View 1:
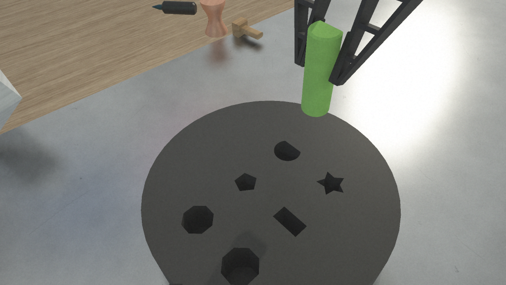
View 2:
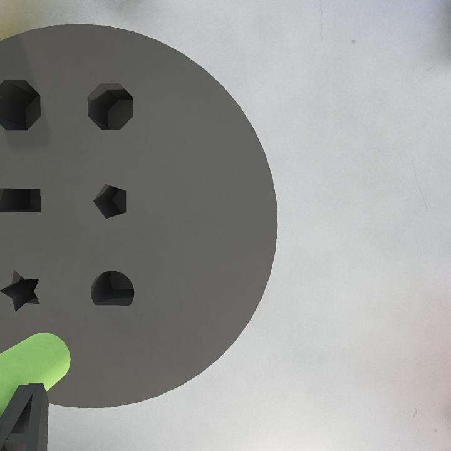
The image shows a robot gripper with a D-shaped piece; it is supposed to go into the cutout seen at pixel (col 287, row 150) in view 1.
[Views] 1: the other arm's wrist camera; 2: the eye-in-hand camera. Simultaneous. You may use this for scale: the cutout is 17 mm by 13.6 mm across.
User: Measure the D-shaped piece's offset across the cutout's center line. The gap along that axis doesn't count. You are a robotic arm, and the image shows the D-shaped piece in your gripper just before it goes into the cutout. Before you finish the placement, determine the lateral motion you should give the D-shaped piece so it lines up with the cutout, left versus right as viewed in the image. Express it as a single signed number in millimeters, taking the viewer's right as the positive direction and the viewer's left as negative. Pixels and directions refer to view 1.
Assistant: -14 mm
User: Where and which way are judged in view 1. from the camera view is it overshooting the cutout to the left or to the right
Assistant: to the right
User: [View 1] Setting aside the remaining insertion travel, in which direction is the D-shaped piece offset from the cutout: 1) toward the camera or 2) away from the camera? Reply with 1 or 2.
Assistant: 2
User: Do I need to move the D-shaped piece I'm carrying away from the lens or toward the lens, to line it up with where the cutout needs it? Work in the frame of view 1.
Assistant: I need to move it toward the lens.
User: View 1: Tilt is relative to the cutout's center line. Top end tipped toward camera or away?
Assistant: toward
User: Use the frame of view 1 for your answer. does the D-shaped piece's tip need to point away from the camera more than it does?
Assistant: no
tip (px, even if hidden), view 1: (314, 107)
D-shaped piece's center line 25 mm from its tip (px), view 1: (319, 72)
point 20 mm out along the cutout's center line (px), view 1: (288, 128)
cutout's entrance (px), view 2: (112, 292)
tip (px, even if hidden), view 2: (46, 357)
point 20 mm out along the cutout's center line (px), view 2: (94, 307)
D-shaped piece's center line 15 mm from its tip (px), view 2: (16, 379)
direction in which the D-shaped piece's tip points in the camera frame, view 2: [0.04, -0.02, 1.00]
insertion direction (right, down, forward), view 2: [0.00, -0.08, 1.00]
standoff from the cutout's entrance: 36 mm
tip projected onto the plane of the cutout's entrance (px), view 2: (89, 318)
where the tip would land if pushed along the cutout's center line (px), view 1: (309, 149)
